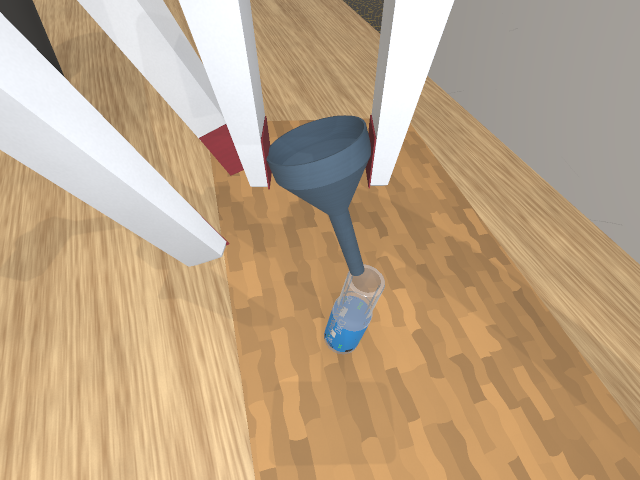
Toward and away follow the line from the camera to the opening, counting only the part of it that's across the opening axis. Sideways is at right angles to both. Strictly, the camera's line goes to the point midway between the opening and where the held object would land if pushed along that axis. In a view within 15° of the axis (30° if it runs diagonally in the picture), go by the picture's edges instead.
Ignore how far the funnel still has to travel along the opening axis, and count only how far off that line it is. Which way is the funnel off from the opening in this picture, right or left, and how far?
Left, 6.2 mm

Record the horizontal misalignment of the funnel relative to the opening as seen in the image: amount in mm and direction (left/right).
6.2 mm left

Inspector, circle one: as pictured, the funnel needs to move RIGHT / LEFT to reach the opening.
Right

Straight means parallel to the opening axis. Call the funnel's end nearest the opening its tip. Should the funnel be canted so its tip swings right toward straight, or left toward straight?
Left

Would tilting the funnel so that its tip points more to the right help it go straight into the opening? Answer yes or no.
no

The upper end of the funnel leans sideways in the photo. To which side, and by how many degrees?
Left, 28°

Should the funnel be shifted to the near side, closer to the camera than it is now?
No
